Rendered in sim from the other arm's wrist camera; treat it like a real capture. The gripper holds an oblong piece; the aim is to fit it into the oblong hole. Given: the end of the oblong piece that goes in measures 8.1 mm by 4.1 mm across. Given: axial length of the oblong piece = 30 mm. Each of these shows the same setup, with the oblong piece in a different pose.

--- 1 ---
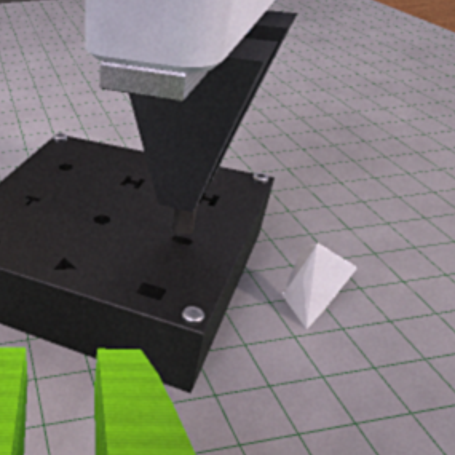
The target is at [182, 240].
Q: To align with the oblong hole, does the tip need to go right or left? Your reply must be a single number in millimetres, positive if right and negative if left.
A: 0.4
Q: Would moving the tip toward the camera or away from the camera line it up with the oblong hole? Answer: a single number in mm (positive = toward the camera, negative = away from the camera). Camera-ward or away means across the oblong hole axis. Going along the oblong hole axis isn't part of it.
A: 2.6
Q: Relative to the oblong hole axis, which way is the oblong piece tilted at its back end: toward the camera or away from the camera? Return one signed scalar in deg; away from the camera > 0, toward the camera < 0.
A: 0

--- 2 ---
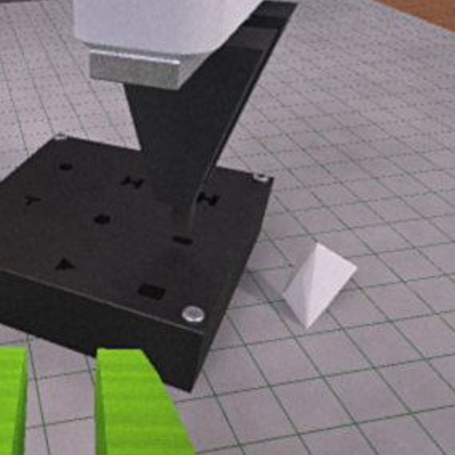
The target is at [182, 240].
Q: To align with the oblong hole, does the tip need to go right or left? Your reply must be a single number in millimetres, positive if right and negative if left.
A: 1.1
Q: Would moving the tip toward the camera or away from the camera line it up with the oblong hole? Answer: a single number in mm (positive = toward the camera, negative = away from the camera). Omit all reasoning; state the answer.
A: -1.9
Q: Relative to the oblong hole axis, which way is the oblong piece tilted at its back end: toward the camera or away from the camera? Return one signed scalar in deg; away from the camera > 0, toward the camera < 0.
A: -2

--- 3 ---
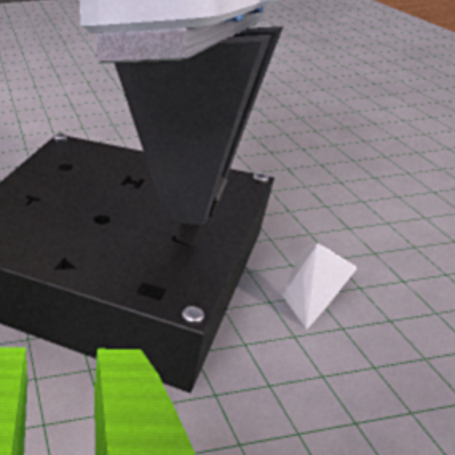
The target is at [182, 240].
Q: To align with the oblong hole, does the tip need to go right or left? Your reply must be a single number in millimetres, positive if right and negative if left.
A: -1.5
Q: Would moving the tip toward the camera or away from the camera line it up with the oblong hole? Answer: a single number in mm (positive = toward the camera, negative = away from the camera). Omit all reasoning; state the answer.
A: -0.4
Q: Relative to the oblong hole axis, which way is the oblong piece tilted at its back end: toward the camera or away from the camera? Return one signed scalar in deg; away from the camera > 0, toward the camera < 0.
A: -14

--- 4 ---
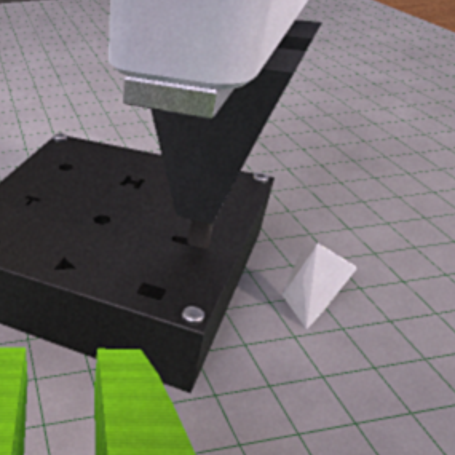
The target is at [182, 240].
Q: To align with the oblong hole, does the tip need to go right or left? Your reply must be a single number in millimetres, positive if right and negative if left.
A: -6.2
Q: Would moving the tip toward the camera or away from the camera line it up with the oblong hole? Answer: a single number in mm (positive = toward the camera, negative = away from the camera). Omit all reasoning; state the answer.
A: -3.9
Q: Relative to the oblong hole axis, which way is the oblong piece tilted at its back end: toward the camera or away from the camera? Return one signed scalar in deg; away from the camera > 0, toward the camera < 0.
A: 0

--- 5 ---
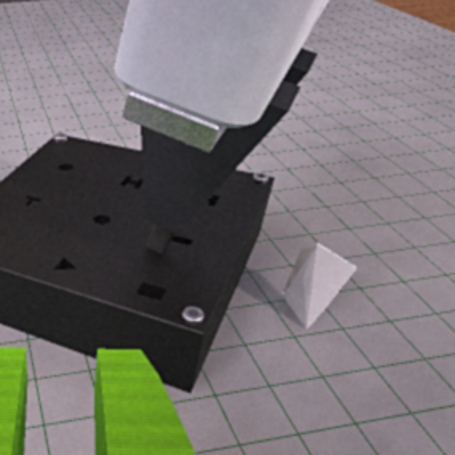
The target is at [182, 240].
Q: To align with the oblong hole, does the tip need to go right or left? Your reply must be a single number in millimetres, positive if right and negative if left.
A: 9.6
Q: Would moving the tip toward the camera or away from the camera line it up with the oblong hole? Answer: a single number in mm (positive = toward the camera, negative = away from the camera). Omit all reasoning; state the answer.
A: -8.1

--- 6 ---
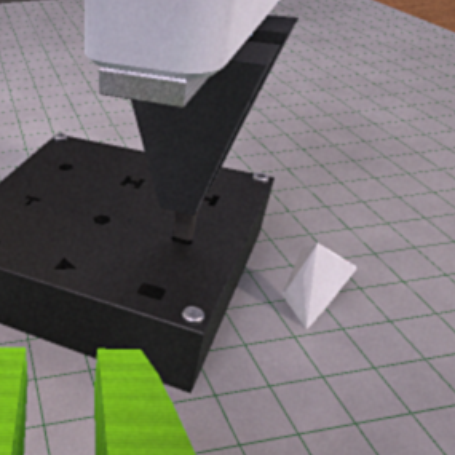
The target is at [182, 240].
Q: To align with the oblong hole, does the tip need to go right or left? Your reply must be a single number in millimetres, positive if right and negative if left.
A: 0.0
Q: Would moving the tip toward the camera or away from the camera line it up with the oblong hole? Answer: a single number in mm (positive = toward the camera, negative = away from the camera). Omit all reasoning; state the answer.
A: 0.0
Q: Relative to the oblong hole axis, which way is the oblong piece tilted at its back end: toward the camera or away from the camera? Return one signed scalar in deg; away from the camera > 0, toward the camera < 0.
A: 0

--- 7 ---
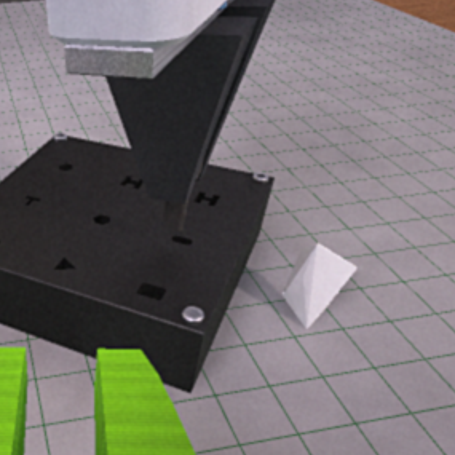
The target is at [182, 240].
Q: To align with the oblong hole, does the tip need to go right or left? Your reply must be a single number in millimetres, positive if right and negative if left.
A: 4.2
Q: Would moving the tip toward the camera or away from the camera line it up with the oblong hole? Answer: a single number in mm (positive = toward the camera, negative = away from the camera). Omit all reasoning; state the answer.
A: -3.3
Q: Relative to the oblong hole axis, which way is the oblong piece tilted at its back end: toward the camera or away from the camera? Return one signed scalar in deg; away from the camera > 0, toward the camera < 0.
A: 0

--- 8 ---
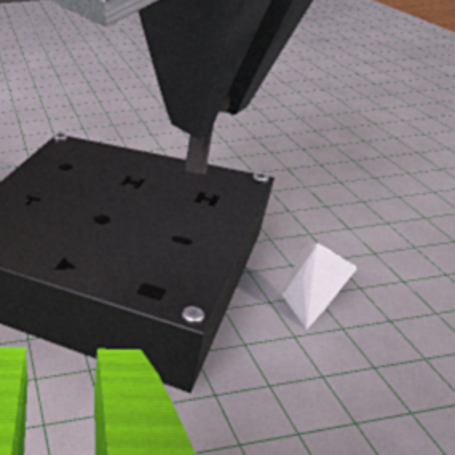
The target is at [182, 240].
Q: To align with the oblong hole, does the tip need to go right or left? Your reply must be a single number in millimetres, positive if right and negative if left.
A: -0.9
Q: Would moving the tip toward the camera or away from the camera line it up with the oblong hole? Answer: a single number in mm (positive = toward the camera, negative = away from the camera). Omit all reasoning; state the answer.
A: 4.9
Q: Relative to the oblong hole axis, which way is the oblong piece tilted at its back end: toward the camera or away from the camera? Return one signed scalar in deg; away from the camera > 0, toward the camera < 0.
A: 20
